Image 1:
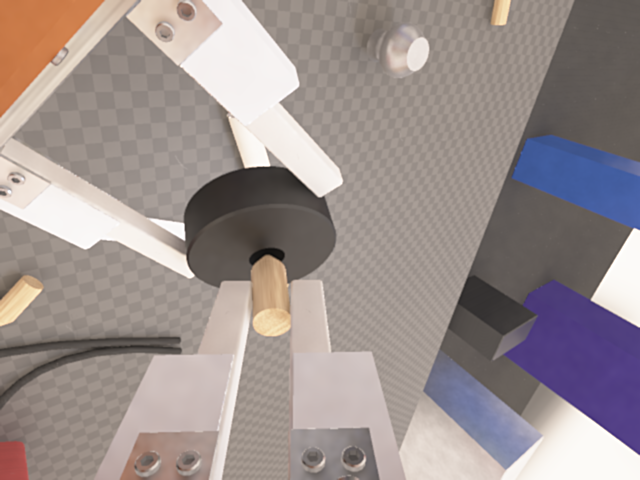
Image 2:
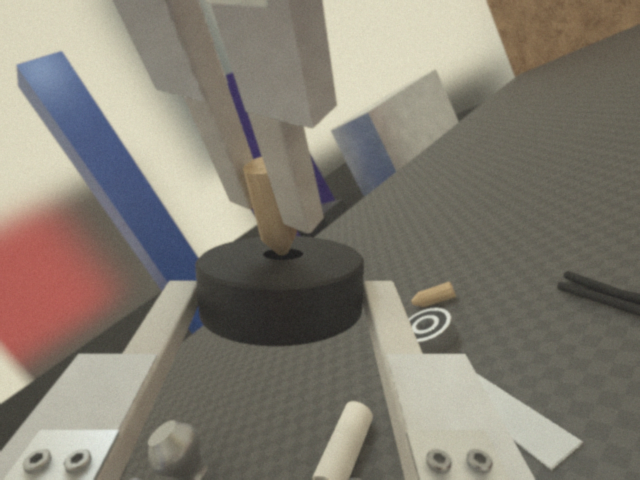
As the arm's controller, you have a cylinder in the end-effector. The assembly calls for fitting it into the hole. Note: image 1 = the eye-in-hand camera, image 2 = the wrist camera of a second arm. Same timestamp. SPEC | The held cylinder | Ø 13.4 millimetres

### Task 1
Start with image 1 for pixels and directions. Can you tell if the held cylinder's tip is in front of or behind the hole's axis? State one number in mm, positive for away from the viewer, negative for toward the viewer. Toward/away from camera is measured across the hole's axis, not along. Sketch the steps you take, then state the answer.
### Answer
Image 1: tip at (267, 259), hole at (267, 258)
Image 2: tip at (282, 251), hole at (283, 253)
Let g be the gap along the axis, d the offset away from image 1's camera, and s the offset to the right in image 1
s ≈ 0.0 mm
In image 1 it looks 0.6 mm out along the axis: 0.85 g + 0.53 d = 0.6
In image 2 it looks -0.2 mm across the axis (right is positive): 0.6 d - 0.8 s = -0.2
Solving: g = 0.9 mm, d = -0.3 mm
Final answer: -0.3
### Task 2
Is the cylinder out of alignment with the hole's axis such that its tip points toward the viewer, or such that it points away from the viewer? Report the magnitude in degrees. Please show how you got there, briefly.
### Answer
If it were straight, the cylinder would be seen about 58° from end-on
It's seen about 37° from end-on
Its tail end leans 58 - 37 = 21° toward the viewer, so its tip points away from the viewer
Final answer: away, 21°
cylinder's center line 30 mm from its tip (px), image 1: (271, 311)
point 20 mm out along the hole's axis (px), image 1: (275, 301)
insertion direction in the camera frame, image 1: [-0.22, -0.81, 0.54]
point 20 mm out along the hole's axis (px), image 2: (282, 201)
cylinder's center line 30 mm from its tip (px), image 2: (266, 180)
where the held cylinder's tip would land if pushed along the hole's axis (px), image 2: (282, 254)
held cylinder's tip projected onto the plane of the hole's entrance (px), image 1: (267, 257)
